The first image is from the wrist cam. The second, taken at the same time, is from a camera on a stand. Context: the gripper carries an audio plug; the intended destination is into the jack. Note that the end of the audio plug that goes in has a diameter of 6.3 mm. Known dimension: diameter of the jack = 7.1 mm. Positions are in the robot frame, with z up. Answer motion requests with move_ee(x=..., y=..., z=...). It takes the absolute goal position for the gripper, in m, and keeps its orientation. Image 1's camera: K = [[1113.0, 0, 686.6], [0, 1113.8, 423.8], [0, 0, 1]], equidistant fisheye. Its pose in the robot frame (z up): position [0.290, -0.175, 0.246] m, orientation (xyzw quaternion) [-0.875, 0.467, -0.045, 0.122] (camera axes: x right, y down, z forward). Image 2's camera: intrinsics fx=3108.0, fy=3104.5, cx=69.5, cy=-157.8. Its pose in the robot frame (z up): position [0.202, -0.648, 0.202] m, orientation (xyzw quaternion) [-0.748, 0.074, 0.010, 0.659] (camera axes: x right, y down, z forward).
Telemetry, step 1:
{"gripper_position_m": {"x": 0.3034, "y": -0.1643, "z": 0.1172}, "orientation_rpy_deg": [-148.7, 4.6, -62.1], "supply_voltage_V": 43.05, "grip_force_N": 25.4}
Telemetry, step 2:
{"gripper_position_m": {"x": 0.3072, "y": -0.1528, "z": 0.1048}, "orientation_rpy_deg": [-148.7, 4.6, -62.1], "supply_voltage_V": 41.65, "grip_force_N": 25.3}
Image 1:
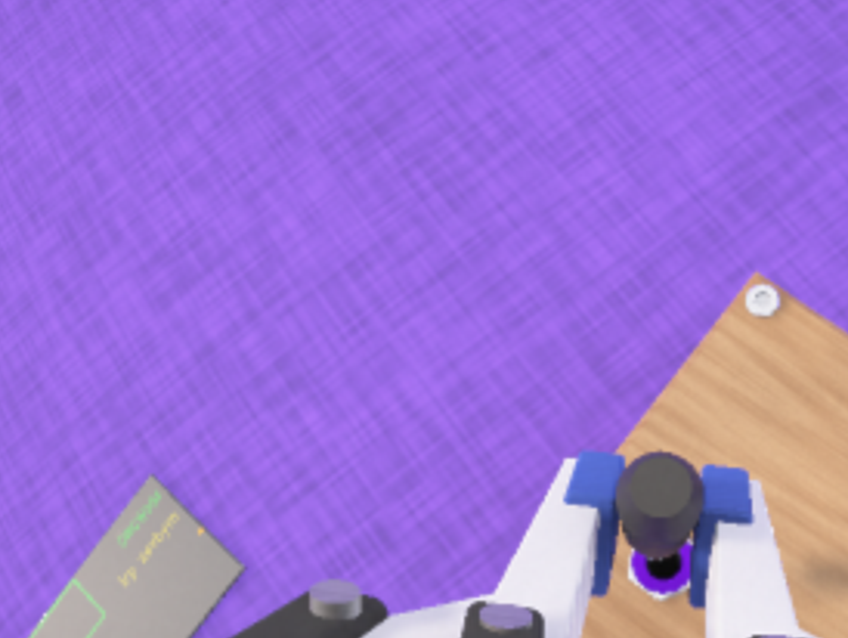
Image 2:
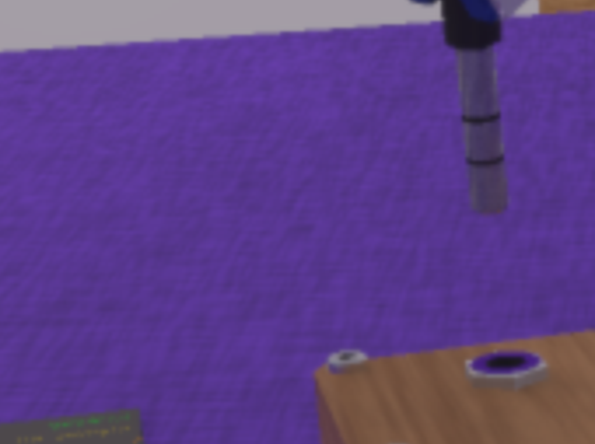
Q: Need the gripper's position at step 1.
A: {"x": 0.3034, "y": -0.1643, "z": 0.1172}
